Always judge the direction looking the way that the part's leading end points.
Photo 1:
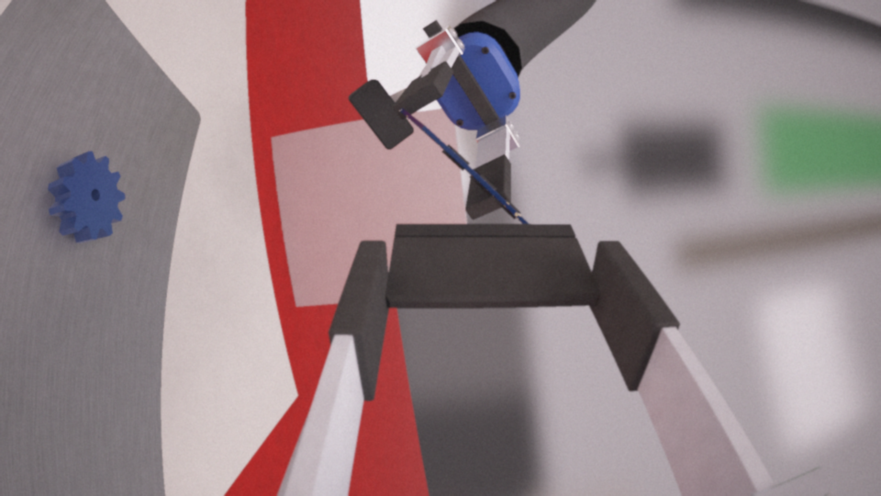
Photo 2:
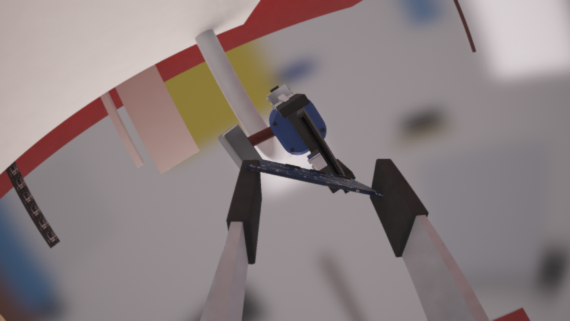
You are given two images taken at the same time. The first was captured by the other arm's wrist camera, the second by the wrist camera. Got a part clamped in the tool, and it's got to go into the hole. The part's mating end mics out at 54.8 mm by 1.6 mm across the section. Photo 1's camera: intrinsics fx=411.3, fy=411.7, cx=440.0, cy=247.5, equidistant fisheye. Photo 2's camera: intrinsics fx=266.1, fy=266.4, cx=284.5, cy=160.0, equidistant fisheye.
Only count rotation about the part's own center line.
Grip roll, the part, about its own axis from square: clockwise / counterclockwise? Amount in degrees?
13 degrees clockwise
